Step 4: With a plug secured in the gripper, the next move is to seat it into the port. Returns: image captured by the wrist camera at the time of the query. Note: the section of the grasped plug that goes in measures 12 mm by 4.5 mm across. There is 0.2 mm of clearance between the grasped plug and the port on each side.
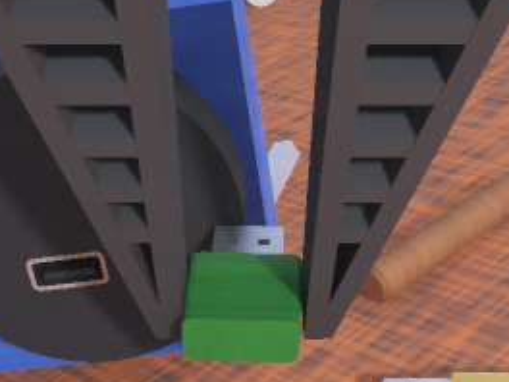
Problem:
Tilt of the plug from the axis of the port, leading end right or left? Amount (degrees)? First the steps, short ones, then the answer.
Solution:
Leading end at (249, 236)
30 mm back along its center line: (241, 335)
If it were straight, that would be at (245, 334)
The difference has a component of 3.9 px left
At about 6.69 px/mm, that's 3.9 / 6.69 = 0.6 mm
Its back end leans asin(0.6 / 30) = 1° that way, so its leading end points right
=> right, 1 degree
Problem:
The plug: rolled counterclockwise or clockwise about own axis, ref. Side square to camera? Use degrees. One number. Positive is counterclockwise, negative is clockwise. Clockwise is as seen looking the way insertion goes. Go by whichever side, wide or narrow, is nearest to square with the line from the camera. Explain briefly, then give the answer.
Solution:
Across its leading end, its midline runs from (214, 235) to (284, 237)
Square to the camera, that would run from (214, 233) to (283, 239)
So it's rolled about 4° counterclockwise
=> 4
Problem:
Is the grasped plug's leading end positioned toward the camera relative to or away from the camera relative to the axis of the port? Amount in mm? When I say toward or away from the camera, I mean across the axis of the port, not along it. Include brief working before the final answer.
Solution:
Leading end at (249, 236), port at (67, 271)
Gap along the axis ≈ 1.3 mm
Pushed straight in, it lands at (249, 233)
Its miss has a component of 72.4 px toward the camera
Scale that way ≈ 4.88 px/mm
Offset = 72.4 / 4.88 = 14.8 mm
=> toward, 14.8 mm
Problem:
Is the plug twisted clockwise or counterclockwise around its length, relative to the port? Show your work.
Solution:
Across its leading end, its midline runs from (214, 235) to (284, 237)
Matched to the port, that would run from (215, 240) to (283, 232)
So it's rolled about 9° clockwise
=> clockwise
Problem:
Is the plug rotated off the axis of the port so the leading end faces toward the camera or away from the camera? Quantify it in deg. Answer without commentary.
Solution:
toward, 1 degree
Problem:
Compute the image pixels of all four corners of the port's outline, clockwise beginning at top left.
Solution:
(30, 263), (98, 255), (104, 279), (37, 287)
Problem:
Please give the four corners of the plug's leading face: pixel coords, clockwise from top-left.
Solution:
(214, 224), (284, 226), (283, 248), (215, 247)
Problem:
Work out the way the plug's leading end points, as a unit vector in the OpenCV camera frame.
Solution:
[0.05, -0.54, 0.84]
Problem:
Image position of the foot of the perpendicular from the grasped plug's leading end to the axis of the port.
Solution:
(66, 275)
